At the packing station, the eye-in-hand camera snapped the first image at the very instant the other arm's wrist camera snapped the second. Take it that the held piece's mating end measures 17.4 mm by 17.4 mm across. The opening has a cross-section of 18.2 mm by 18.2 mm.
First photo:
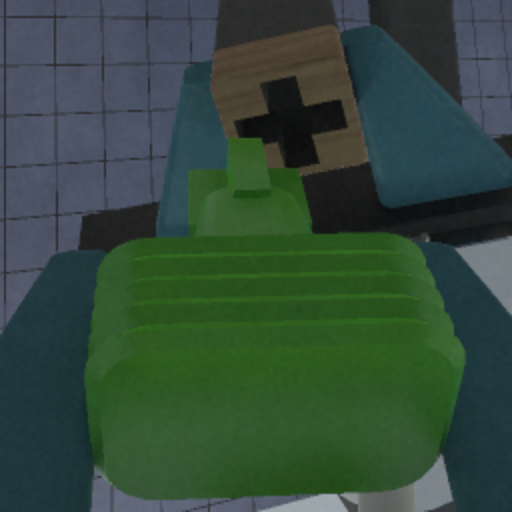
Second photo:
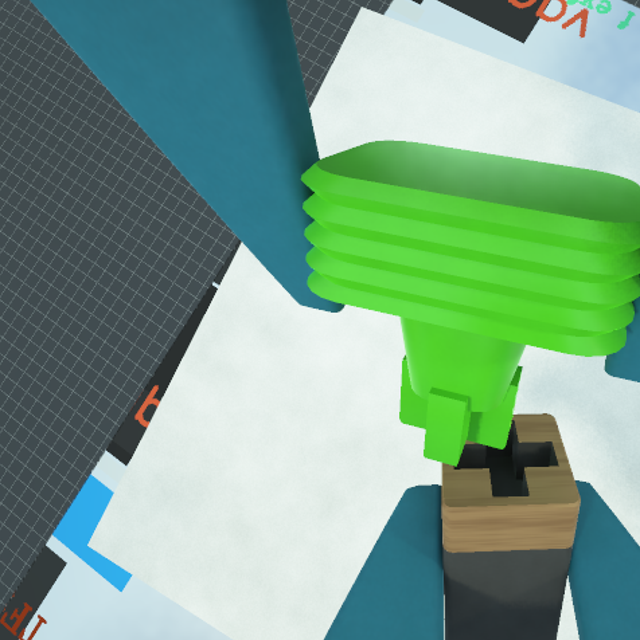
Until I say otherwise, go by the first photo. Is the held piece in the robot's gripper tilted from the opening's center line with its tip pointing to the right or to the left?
Left
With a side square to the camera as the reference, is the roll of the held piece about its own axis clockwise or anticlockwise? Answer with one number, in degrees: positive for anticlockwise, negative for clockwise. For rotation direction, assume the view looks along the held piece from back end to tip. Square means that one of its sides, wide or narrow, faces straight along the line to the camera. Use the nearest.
-8
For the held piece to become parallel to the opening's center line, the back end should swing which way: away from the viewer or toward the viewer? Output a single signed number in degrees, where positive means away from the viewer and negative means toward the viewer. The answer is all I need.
1
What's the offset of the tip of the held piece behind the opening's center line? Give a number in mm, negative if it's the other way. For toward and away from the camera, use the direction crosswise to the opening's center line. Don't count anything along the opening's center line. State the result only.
4.3
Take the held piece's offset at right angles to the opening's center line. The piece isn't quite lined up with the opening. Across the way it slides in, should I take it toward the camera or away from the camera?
toward
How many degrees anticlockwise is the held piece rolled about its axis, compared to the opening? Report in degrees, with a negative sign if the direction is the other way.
-17
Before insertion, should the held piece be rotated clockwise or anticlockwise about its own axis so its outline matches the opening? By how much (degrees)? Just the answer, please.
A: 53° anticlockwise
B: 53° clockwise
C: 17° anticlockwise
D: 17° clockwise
C
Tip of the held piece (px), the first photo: (242, 181)
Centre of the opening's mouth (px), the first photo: (290, 124)
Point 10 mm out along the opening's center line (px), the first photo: (293, 162)
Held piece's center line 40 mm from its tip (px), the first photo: (274, 419)
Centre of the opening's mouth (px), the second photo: (504, 455)
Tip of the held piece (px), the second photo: (455, 425)
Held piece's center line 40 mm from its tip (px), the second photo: (486, 180)
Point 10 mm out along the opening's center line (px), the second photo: (507, 411)
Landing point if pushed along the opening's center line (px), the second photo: (455, 466)
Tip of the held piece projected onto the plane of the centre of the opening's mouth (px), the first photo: (243, 145)
